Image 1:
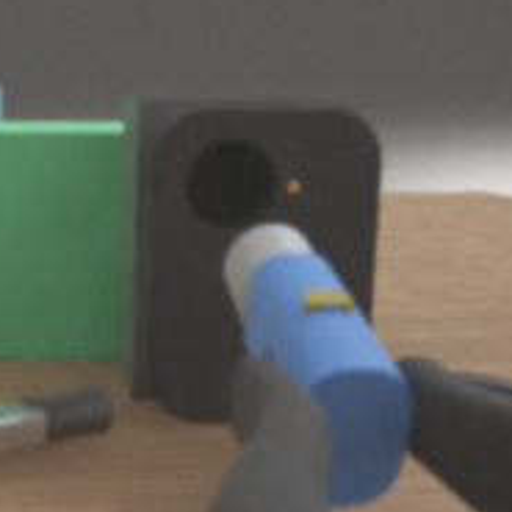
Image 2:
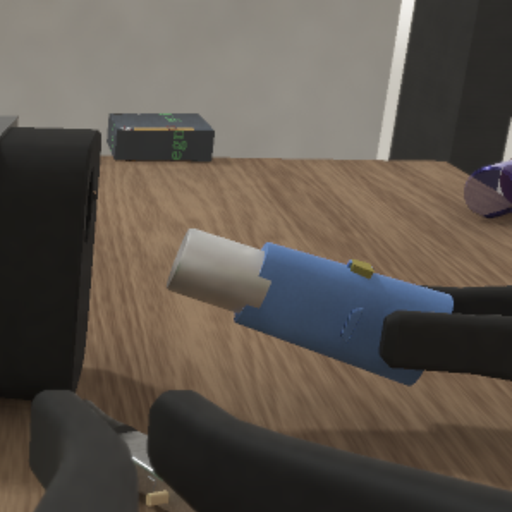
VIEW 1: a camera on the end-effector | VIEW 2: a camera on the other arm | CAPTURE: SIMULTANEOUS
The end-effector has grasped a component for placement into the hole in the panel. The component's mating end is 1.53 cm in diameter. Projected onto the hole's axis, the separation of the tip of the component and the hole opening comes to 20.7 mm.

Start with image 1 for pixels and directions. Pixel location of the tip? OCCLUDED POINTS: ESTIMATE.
(267, 264)
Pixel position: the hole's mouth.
(231, 186)
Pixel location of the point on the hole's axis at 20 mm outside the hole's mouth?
(251, 195)
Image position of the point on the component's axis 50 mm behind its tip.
(337, 411)
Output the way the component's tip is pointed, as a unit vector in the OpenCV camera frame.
[0.00, -0.48, 0.88]
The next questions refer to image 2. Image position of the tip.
(177, 258)
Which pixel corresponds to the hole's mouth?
(89, 206)
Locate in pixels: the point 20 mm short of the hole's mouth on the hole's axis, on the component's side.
(179, 210)
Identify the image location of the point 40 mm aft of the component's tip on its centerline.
(350, 315)
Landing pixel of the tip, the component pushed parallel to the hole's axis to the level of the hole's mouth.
(87, 253)
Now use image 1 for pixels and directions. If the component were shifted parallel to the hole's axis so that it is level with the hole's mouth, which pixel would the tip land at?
(245, 249)
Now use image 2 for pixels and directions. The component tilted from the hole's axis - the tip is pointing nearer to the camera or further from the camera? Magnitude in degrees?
Nearer, 4°
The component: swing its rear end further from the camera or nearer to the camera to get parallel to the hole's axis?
Nearer
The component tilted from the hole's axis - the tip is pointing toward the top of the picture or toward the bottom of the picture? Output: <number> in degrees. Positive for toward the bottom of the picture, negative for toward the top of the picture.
-15
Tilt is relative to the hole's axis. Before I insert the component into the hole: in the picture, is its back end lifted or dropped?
Dropped
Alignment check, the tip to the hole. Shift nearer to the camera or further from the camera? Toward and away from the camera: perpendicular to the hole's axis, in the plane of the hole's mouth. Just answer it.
Nearer
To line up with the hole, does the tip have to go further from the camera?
No
